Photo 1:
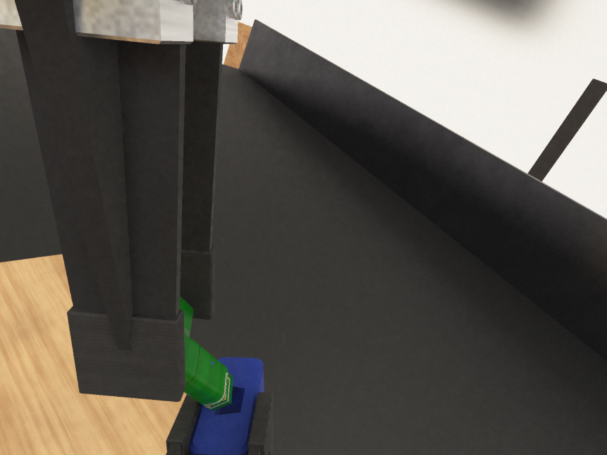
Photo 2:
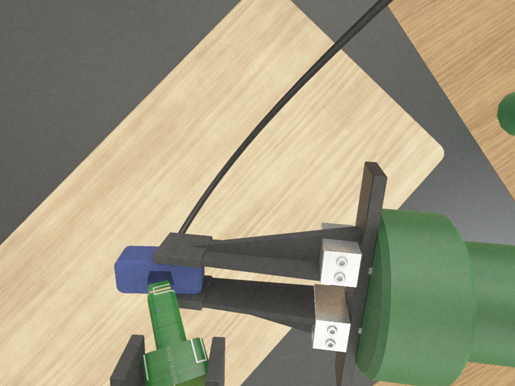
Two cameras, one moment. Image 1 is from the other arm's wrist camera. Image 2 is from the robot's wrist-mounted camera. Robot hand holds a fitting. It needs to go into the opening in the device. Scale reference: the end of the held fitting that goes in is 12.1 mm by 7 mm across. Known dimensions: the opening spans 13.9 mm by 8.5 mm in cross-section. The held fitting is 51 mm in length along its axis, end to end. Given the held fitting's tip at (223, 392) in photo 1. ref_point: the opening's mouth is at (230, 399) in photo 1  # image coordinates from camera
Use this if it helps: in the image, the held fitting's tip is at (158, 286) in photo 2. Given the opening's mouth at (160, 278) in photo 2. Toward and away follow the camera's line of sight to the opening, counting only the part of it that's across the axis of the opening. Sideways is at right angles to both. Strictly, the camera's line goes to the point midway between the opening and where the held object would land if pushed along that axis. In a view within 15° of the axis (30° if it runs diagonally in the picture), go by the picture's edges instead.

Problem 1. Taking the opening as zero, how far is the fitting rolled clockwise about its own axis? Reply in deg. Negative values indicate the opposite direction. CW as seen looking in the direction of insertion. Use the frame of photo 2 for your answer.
0

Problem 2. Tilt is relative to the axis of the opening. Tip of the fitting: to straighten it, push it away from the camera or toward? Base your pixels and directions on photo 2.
Away

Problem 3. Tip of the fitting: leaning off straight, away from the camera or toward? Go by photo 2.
Toward

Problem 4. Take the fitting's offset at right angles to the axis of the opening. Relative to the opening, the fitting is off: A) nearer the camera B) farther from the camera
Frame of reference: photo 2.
B

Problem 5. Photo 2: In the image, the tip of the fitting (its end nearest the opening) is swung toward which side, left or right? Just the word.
left
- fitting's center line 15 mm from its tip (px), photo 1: (200, 374)
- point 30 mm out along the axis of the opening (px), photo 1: (225, 330)
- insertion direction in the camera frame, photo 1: [-0.01, 0.91, 0.41]
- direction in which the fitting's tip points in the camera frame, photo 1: [0.38, 0.64, 0.67]
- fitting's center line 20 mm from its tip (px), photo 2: (166, 322)
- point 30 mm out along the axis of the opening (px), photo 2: (143, 318)
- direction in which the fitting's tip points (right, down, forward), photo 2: [-0.36, -0.66, 0.66]
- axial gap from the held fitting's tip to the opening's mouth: 3.4 mm
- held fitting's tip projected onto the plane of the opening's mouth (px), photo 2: (160, 282)
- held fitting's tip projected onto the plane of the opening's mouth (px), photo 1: (224, 399)
